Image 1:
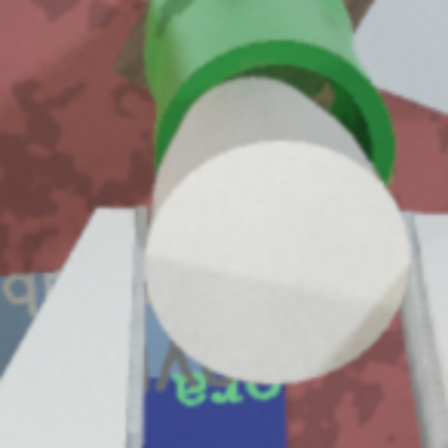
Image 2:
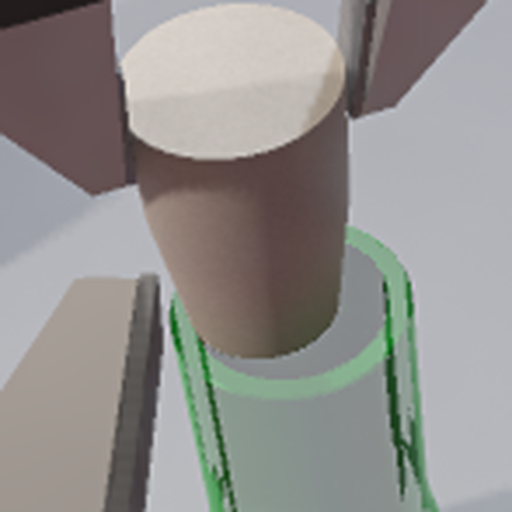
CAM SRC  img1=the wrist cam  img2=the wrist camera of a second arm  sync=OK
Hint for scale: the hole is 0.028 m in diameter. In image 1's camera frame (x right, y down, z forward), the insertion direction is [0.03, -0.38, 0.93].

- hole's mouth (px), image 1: (274, 159)
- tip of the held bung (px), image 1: (251, 150)
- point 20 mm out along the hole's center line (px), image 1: (287, 208)
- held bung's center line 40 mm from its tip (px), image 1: (275, 260)
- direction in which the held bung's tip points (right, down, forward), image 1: [0.02, -0.37, 0.93]
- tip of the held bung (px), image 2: (263, 301)
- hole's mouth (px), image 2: (290, 304)
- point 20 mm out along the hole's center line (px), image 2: (275, 204)
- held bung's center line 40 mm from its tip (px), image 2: (230, 89)
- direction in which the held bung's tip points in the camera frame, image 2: [0.09, 0.67, 0.74]
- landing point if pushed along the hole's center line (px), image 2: (264, 304)
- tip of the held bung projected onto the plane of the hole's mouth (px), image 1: (251, 149)
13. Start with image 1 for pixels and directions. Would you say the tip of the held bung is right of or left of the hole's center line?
left
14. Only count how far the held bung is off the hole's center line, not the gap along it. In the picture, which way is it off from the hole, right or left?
left
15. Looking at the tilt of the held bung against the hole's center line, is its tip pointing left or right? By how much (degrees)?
0 deg
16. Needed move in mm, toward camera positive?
-2.2 mm
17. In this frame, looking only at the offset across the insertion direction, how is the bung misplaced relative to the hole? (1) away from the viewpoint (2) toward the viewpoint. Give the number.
2
